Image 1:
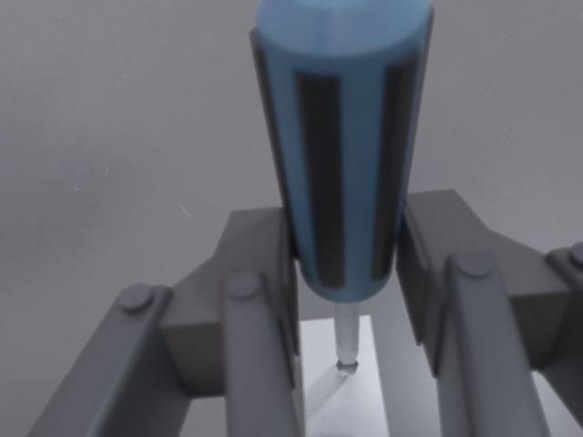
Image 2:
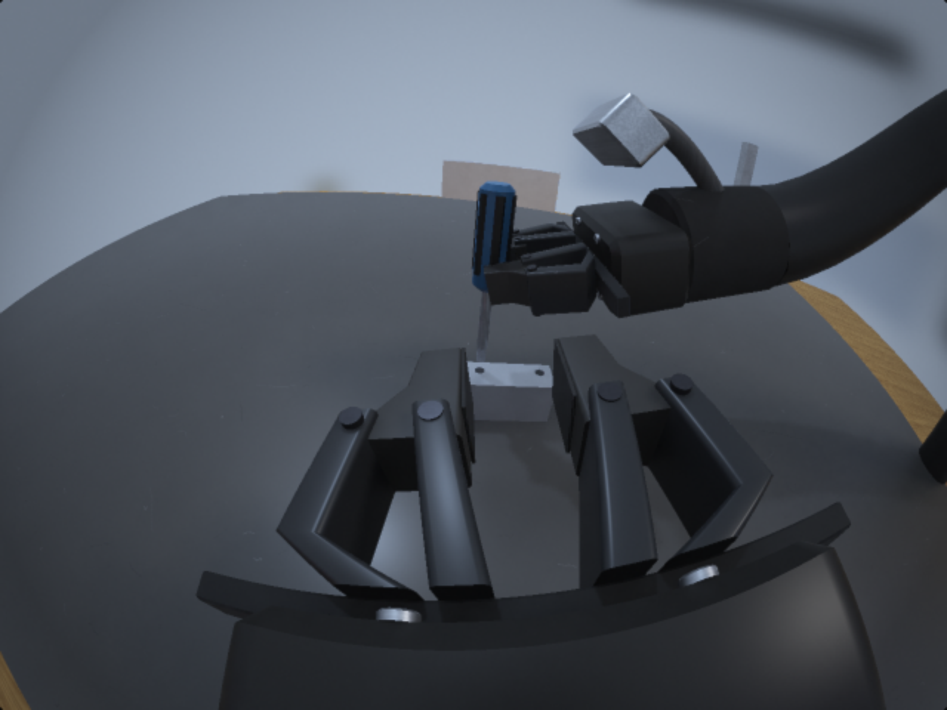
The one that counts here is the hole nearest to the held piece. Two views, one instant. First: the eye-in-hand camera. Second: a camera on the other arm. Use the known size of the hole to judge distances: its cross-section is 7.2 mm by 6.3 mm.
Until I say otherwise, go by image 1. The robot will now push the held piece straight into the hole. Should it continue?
Yes. It's lined up and straight, so guide it straight in.

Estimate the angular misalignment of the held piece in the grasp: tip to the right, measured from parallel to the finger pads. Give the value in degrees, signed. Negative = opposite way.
0.0

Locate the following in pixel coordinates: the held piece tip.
(347, 354)

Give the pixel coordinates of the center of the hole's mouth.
(347, 364)

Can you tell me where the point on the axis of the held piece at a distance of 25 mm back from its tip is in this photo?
(346, 318)

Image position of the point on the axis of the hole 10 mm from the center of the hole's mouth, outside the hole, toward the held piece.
(347, 352)

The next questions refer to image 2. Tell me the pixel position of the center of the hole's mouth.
(479, 370)

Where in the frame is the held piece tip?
(480, 360)

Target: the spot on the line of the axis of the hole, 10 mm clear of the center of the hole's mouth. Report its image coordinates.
(480, 357)

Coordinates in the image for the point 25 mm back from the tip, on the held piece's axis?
(484, 325)

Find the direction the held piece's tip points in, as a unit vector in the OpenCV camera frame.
[-0.07, 0.81, 0.58]

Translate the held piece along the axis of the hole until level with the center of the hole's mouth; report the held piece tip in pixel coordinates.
(479, 370)

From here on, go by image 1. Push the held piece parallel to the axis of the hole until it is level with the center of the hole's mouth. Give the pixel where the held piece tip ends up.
(347, 364)

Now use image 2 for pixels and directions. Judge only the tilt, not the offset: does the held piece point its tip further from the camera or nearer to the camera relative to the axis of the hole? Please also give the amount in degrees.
0.0 degrees
